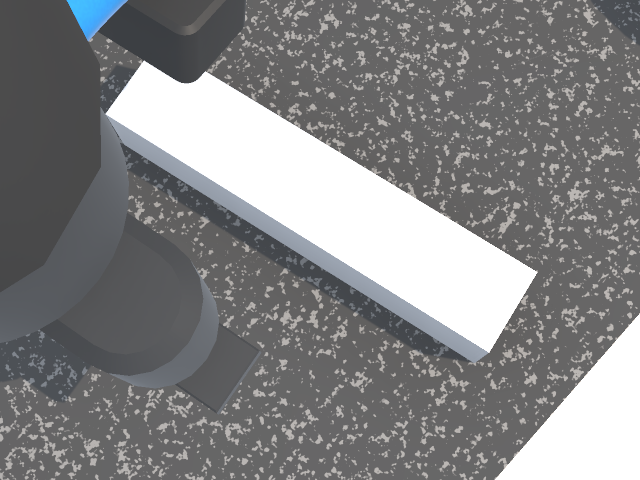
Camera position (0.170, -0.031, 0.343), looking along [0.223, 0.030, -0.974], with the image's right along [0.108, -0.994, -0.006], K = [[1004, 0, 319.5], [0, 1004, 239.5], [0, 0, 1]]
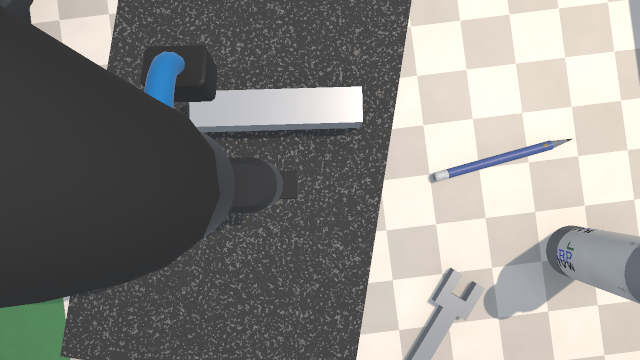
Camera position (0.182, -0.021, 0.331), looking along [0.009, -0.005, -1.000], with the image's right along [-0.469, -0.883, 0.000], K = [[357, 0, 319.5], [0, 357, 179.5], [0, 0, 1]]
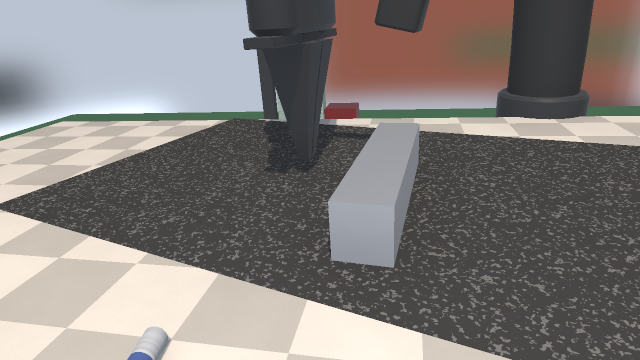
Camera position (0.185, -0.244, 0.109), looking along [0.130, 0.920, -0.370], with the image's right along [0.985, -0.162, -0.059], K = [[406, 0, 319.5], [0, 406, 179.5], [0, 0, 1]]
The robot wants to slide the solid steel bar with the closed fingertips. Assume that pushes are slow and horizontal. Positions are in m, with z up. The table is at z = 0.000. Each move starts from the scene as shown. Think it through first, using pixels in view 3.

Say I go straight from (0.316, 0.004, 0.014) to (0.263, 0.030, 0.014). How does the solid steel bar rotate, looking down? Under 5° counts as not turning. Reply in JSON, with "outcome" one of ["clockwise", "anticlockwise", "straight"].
Center of mass: (385, 177)
Path: (457, 157) to (372, 154)
Looking along the push, its line passes 0.047 m right of the center of mass.
Pushing on the right turns it counterclockwise.
Answer: {"outcome": "anticlockwise"}

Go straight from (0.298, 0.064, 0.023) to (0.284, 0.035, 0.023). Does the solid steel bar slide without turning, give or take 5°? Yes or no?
Center of mass: (385, 177)
Path: (402, 127) to (397, 139)
The line of the push goes through the center of mass.
That leaves almost no lever to turn it.
Answer: Yes

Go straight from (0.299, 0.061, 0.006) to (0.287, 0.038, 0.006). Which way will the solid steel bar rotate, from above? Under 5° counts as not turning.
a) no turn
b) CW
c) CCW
Center of mass: (385, 177)
Path: (403, 147) to (399, 157)
The line of the push goes through the center of mass.
That leaves almost no lever to turn it.
Answer: a
